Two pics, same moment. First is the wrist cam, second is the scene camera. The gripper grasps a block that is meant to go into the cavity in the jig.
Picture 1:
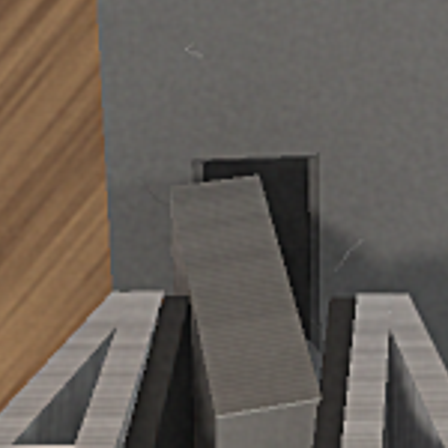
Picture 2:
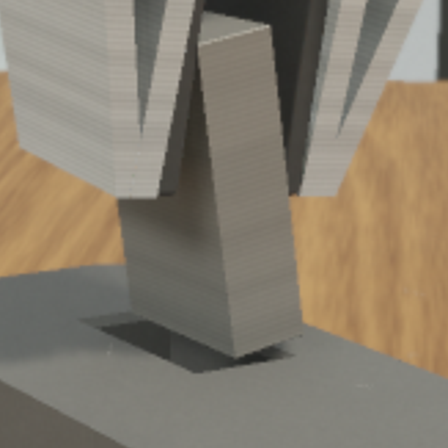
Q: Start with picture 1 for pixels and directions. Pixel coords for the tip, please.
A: (216, 266)
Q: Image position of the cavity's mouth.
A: (257, 259)
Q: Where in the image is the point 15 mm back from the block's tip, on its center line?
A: (242, 382)
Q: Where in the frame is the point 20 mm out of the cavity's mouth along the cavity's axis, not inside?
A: (257, 421)
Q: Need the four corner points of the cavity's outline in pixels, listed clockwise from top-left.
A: (201, 167), (309, 163), (310, 346), (207, 352)
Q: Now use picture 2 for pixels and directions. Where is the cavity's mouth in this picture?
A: (183, 337)
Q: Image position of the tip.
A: (216, 324)
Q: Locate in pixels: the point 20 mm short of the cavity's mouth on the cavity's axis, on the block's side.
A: (185, 121)
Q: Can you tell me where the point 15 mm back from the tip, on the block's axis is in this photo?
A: (196, 169)
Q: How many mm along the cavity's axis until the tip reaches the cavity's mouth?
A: 0.8 mm
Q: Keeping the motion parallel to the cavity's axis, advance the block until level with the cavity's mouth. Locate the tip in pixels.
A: (215, 332)
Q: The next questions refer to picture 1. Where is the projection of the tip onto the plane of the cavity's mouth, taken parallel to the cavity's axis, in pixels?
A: (217, 261)
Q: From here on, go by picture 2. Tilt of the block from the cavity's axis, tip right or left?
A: Right
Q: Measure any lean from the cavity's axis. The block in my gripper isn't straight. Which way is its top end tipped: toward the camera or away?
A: Toward the camera.
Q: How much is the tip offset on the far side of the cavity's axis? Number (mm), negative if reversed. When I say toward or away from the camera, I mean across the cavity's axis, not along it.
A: 1.9
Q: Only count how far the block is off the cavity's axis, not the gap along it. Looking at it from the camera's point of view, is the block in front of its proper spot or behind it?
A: behind
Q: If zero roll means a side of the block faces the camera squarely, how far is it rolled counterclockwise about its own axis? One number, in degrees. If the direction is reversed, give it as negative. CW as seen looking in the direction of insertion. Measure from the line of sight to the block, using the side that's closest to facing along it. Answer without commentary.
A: 31
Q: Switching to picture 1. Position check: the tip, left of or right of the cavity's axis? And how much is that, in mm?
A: 3.5 mm left
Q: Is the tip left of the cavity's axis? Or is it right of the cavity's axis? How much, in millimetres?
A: 3.5 mm left
